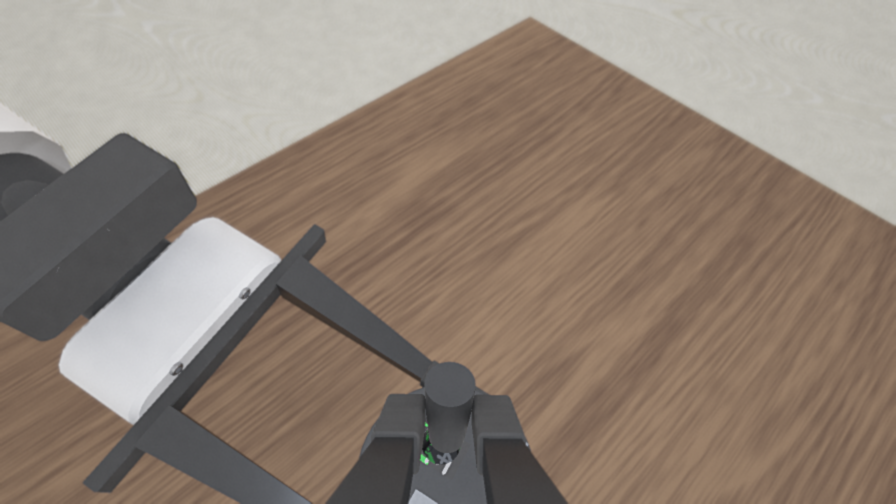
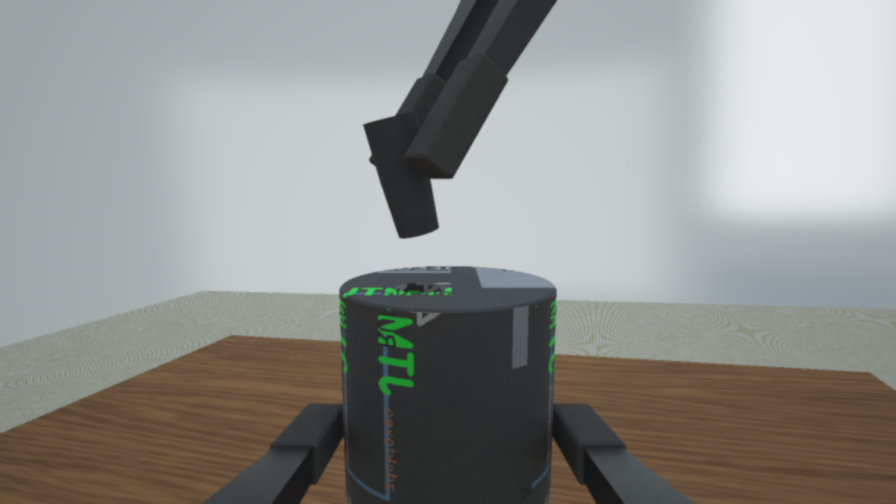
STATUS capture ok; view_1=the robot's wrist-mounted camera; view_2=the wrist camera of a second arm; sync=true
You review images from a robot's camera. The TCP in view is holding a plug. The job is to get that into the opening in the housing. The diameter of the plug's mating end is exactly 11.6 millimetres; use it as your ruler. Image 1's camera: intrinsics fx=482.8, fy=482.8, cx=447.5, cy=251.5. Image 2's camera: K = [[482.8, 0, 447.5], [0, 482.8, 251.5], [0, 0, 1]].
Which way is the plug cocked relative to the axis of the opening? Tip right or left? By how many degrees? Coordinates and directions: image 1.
left, 1.0°
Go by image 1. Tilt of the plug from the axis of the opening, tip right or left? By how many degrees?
left, 1.0°
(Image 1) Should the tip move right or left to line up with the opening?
left
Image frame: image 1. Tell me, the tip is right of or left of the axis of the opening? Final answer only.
right
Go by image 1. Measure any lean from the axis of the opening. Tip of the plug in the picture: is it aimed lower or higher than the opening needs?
lower
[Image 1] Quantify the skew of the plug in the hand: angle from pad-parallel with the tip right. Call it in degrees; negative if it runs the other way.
-1.5
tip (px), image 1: (446,435)
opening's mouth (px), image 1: (441,443)
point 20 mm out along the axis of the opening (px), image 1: (441,428)
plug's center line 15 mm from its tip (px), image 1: (448,408)
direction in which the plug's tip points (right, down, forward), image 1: [-0.03, 0.73, 0.68]
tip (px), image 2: (419,232)
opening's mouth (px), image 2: (421,287)
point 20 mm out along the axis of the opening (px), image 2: (420,202)
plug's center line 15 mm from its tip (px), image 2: (402,169)
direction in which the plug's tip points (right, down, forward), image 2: [0.23, 0.94, 0.25]
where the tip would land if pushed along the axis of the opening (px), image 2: (419,286)
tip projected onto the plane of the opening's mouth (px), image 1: (446,444)
